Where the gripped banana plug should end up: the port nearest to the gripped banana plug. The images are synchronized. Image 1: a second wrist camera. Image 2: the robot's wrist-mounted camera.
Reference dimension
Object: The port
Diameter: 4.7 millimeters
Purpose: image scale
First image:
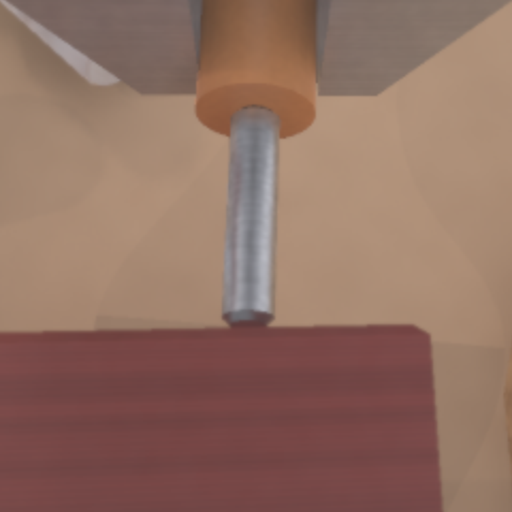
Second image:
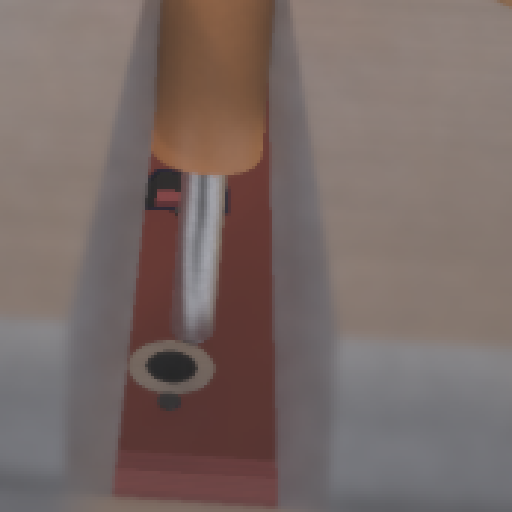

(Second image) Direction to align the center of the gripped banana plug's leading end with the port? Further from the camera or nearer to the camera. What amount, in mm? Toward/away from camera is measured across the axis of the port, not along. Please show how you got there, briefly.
The second image: tip at (191, 335), port at (171, 367)
The first image: tip at (248, 325), port at (225, 370)
Let g be the gap along the axis, d the offset away from the second image's camera, and s the offset to the right in the second image
s ≈ 1.6 mm
In the second image it looks 2.7 mm out along the axis: 0.82 g + 0.57 d = 2.7
In the first image it looks 3.3 mm out along the axis: 0.97 g - 0.23 d = 3.3
Solving: g = 3.4 mm, d = -0.1 mm
Answer: 0.1 mm further

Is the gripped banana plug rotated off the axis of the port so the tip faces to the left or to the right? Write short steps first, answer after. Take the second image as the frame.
Tip at (191, 335)
30 mm back along its center line: (216, 18)
If it were straight, that would be at (204, 21)
The difference has a component of 12.1 px to the right
At about 11.68 px/mm, that's 12.1 / 11.68 = 1.0 mm
Its rear end leans asin(1.0 / 30) = 2° that way, so its tip points to the left
Answer: Left
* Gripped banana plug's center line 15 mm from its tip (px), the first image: (254, 146)
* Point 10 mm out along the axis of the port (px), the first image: (226, 242)
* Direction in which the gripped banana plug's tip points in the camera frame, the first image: [0.02, 0.91, -0.42]
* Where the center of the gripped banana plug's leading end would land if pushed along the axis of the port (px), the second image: (189, 368)
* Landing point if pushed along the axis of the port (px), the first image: (248, 370)
